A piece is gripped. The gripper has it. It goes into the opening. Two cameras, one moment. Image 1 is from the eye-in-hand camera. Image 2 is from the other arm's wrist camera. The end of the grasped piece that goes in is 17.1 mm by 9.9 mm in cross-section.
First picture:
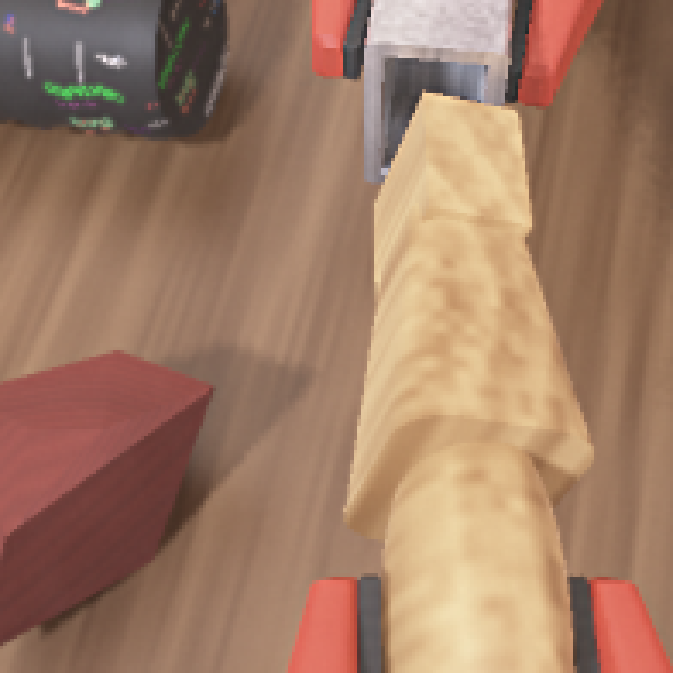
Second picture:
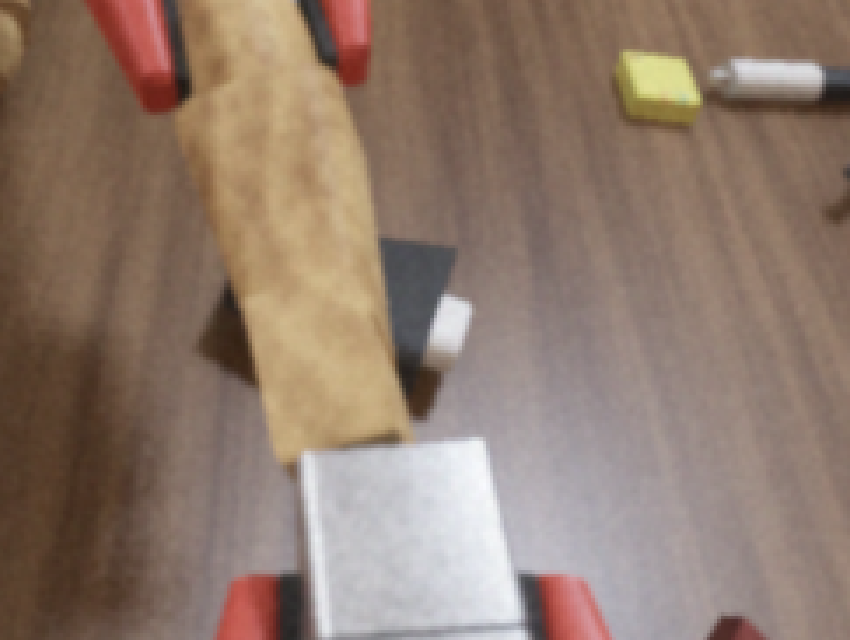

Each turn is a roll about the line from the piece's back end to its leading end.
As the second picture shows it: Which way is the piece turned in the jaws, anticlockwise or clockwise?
anticlockwise

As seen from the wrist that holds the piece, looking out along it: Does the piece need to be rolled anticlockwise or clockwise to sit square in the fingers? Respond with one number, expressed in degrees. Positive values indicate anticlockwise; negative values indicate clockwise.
15

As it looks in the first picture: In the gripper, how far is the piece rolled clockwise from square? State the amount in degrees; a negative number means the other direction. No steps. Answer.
15
